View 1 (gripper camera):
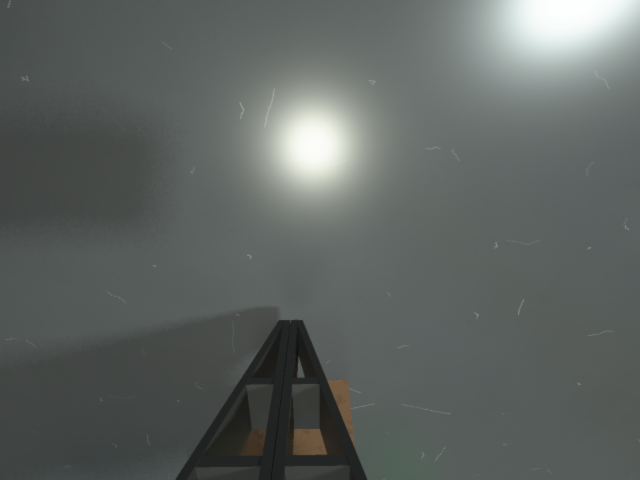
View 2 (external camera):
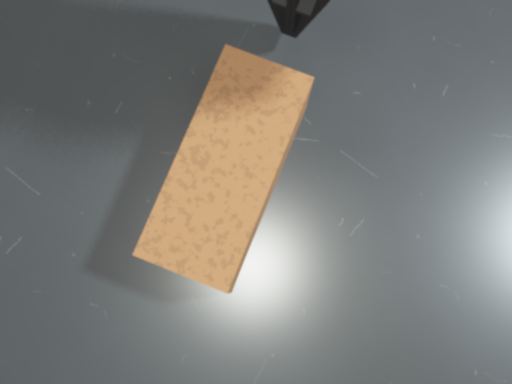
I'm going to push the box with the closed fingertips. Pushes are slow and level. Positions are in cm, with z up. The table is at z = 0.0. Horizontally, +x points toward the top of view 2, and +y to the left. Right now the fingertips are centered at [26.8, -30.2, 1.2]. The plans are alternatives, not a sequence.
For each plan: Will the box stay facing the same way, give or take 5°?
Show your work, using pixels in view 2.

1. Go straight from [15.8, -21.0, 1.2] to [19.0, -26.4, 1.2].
Center of mass: [228, 173]
Path: [74, 267] to [206, 193]
Looking along the push, its line passes 0.2 cm right of the center of mass.
The fingertip meets that side 52° from head-on, so it slides along it, and the force ends up right of the center of mass.
That turns it counterclockwise.
Answer: No

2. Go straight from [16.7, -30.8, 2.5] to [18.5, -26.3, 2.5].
Center of mass: [228, 173]
Path: [313, 243] to [199, 197]
Looking along the push, its line passes 1.5 cm left of the center of mass.
Pushing on the left turns it clockwise.
Answer: No

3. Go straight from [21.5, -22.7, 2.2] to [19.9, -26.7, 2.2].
Center of mass: [228, 173]
Path: [115, 129] to [211, 166]
Looking along the push, its line passes 0.1 cm right of the center of mass.
That leaves almost no lever to turn it.
Answer: Yes

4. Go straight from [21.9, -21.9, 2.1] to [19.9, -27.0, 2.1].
Center of mass: [228, 173]
Path: [98, 121] to [218, 168]
The line of the push goes through the center of mass.
That leaves almost no lever to turn it.
Answer: Yes

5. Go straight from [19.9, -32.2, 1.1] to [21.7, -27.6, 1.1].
Center of mass: [228, 173]
Path: [341, 172] to [235, 131]
Looking along the push, its line passes 2.0 cm right of the center of mass.
Pushing on the right turns it counterclockwise.
Answer: No

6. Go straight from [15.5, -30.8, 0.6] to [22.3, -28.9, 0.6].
Center of mass: [228, 173]
Path: [309, 275] to [263, 123]
Looking along the push, its line passes 2.1 cm right of the center of mass.
Pushing on the right turns it counterclockwise.
Answer: No

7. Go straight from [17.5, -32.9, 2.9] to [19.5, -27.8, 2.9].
Center of mass: [228, 173]
Path: [367, 223] to [238, 172]
The line of the push goes through the center of mass.
That leaves almost no lever to turn it.
Answer: Yes

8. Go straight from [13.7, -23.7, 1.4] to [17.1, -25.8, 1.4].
Center of mass: [228, 173]
Path: [137, 321] to [190, 236]
The line of the push goes through the center of mass.
That leaves almost no lever to turn it.
Answer: Yes
